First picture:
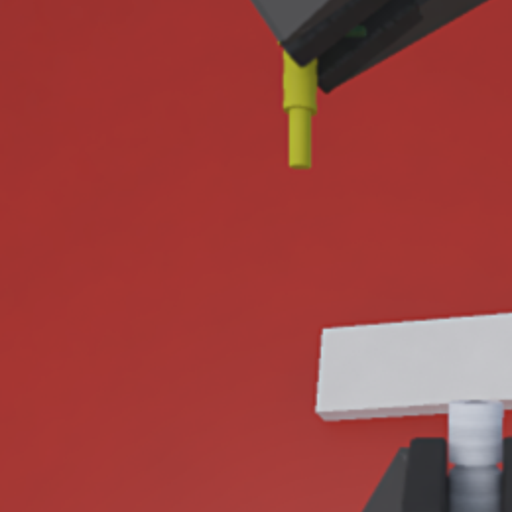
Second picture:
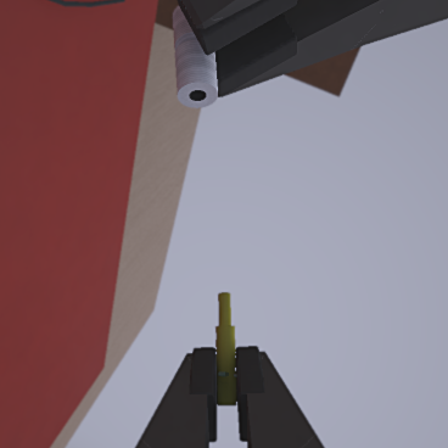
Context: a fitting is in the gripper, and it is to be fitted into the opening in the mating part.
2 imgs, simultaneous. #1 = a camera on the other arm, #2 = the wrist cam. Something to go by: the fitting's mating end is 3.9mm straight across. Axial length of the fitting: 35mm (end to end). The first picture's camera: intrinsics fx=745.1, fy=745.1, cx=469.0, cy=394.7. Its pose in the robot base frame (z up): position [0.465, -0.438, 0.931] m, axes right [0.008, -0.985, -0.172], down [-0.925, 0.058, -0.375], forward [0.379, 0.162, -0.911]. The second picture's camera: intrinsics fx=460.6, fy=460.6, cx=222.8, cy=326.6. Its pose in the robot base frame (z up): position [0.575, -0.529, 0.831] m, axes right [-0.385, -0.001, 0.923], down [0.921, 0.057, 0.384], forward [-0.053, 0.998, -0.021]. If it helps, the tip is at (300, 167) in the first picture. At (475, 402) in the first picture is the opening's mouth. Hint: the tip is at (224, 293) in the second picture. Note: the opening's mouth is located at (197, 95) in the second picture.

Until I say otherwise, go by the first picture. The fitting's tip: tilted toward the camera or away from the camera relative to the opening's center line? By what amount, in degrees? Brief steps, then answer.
If it were straight, the fitting would be seen about 102° from end-on
It's seen about 104° from end-on
Its rear end leans 104 - 102 = 2° away from the camera, so its tip points toward the camera
So: toward, 2°
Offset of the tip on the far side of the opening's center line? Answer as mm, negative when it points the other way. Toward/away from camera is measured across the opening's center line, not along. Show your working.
The first picture: tip at (300, 167), opening at (475, 402)
The second picture: tip at (224, 293), opening at (197, 95)
Let g be the gap along the axis, d the offset away from the first picture's camera, and s the offset to the right in the first picture
s ≈ -33.2 mm
In the first picture it looks 44.3 mm out along the axis: 1.0 g + 0.09 d + 0.01 s = 44.3
In the second picture it looks 4.1 mm across the axis (right is positive): -0.96 d - 0.28 s = 4.1
Solving: g = 44.1 mm, d = 5.4 mm
So: +5.4
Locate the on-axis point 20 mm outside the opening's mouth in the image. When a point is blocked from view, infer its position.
(476, 297)
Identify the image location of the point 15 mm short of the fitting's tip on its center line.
(300, 86)
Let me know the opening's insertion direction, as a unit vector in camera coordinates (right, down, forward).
[-0.01, 1.00, 0.08]
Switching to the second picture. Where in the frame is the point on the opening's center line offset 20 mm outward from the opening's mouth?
(202, 170)
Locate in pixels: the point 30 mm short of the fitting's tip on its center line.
(226, 390)
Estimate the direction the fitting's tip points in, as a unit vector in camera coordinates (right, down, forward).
[-0.03, -0.99, 0.13]
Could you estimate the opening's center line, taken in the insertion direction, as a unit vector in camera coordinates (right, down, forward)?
[-0.07, -0.99, 0.13]
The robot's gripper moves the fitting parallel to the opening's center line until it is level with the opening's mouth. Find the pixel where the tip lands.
(214, 159)
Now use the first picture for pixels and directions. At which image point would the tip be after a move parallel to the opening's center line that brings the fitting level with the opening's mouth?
(303, 400)
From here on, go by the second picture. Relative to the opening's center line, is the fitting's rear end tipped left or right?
left
